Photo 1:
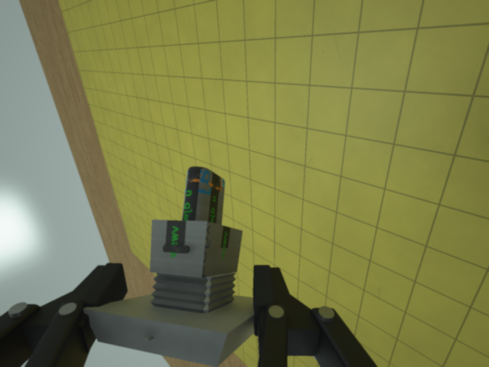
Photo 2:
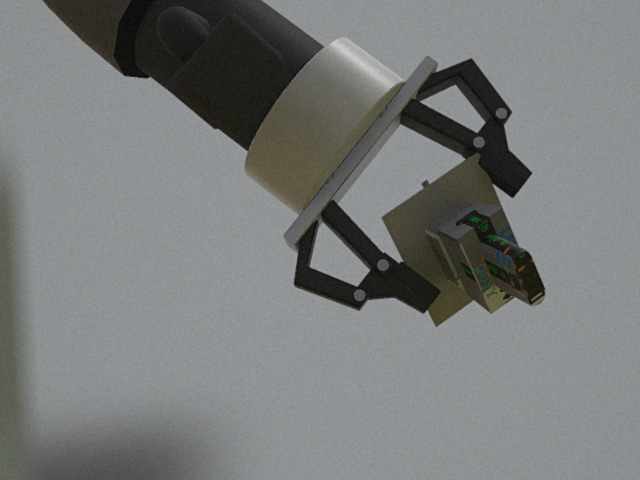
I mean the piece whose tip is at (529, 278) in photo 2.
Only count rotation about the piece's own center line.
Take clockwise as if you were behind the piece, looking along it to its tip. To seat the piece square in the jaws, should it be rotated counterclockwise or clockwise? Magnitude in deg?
18° clockwise

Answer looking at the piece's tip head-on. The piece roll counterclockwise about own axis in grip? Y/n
no
